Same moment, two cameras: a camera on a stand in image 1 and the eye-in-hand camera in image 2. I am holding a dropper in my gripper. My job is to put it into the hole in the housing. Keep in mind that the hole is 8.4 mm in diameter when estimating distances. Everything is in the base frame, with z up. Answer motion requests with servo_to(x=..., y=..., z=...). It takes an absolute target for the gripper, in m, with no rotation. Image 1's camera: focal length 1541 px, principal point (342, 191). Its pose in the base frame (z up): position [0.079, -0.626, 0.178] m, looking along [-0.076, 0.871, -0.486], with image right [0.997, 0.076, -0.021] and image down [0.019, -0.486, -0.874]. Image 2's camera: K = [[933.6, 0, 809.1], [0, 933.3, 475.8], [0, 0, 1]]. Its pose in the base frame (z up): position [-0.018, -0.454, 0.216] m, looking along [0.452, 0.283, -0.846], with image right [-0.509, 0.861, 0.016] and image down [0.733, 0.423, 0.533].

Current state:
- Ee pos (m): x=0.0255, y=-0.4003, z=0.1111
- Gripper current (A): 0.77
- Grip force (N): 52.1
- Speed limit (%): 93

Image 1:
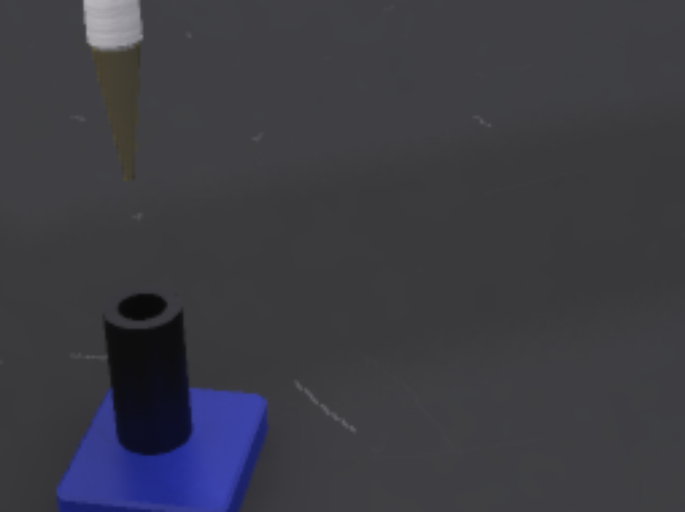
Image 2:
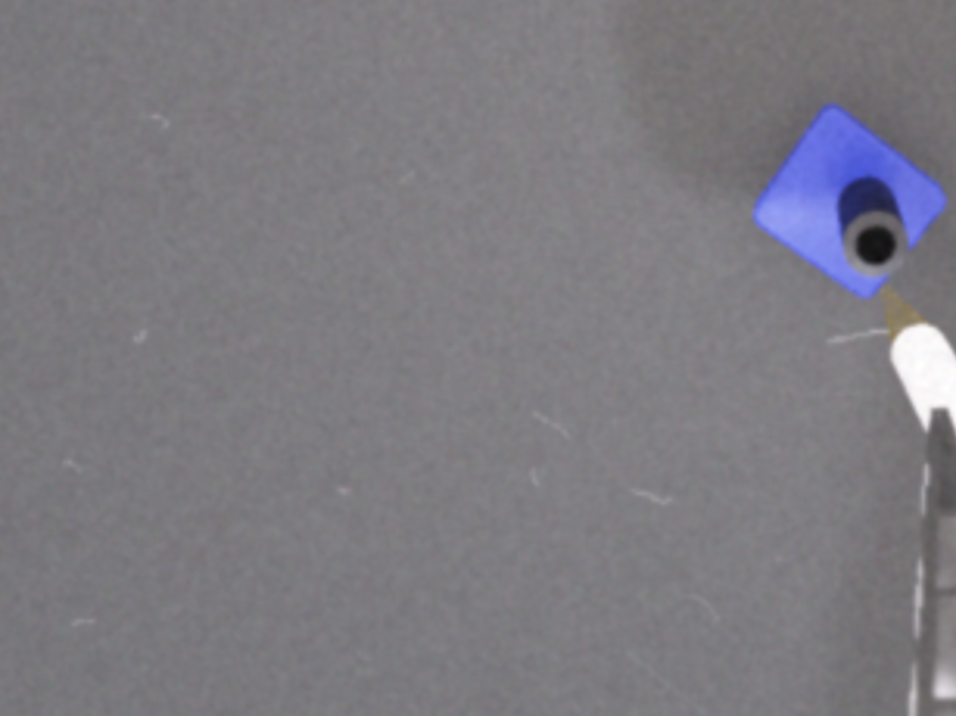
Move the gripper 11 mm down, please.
servo_to(x=0.0255, y=-0.4003, z=0.1001)
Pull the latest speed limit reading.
93%
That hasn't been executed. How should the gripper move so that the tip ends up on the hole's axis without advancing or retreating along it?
servo_to(x=0.0255, y=-0.4003, z=0.1111)
